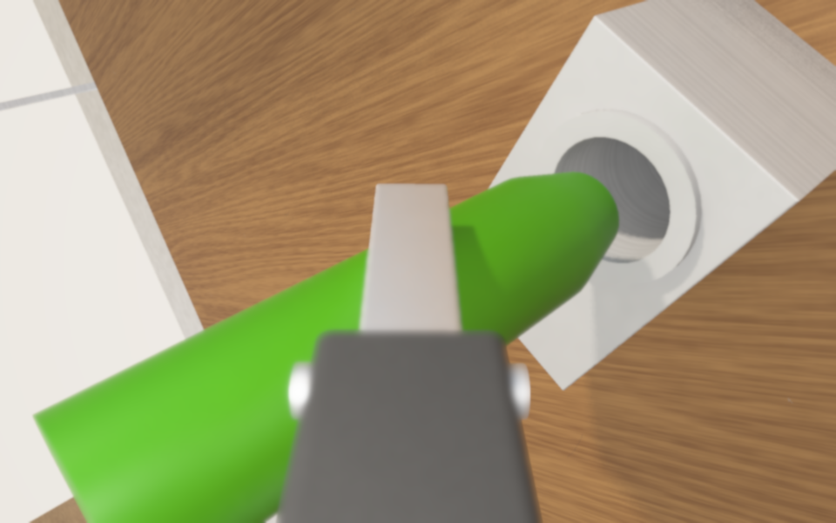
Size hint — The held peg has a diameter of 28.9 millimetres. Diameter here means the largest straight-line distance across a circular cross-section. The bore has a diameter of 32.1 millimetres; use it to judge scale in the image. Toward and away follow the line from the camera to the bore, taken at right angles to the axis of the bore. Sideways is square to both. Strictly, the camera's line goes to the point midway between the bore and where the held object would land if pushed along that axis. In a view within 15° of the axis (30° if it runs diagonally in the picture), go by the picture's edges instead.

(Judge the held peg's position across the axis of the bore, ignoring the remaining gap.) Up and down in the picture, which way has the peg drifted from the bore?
Up

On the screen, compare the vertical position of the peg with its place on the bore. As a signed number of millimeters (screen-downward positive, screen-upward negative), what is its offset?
-0.9 mm

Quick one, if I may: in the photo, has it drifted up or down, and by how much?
Up, 0.9 mm
